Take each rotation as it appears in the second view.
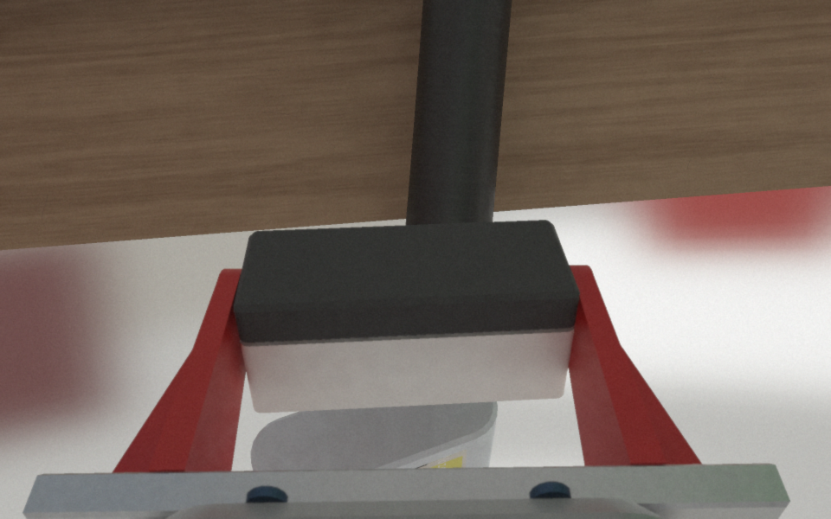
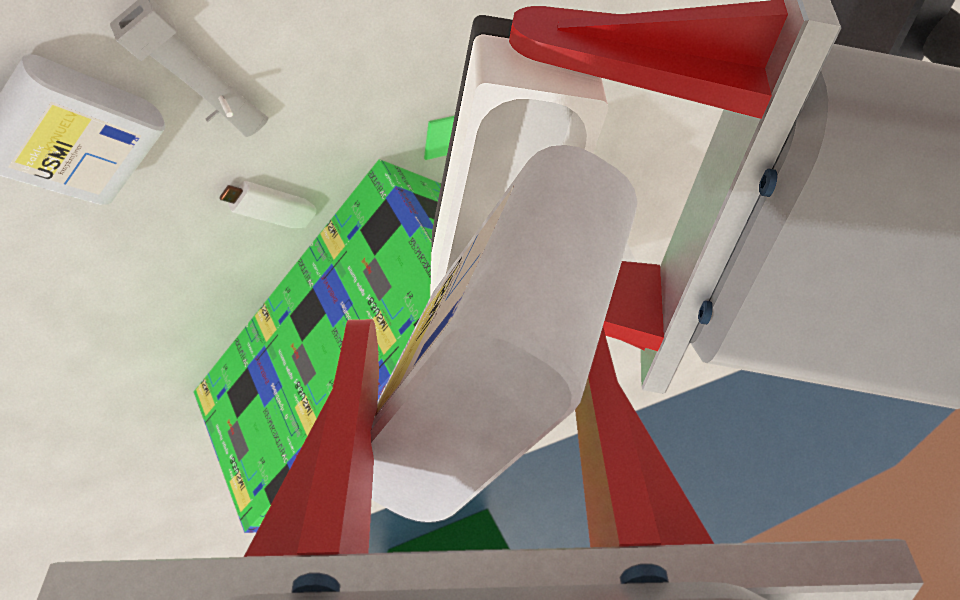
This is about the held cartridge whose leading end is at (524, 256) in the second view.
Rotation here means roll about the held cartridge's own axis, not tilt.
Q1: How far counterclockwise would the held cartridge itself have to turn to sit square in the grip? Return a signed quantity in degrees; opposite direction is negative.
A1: 28

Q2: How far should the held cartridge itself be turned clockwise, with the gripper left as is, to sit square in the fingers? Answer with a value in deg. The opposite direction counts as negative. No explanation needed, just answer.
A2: -28

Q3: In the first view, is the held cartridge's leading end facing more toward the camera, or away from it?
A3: Toward
